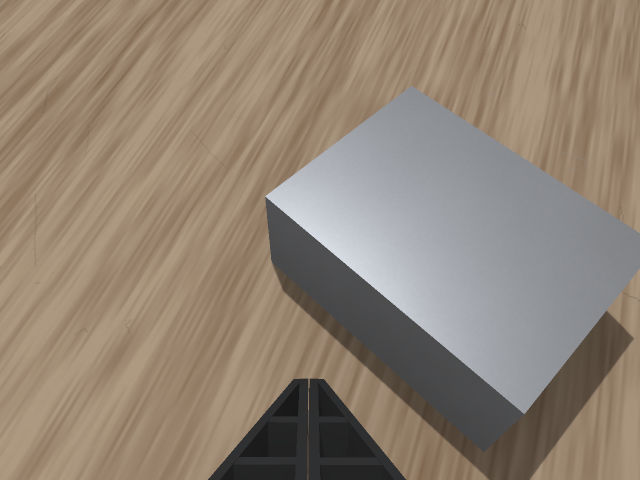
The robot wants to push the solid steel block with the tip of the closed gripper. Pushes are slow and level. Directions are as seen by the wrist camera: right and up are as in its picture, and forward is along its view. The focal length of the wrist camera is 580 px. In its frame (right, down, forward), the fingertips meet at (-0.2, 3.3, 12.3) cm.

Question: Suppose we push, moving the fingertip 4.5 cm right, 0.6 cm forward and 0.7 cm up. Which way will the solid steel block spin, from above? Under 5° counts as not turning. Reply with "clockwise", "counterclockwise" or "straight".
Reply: counterclockwise
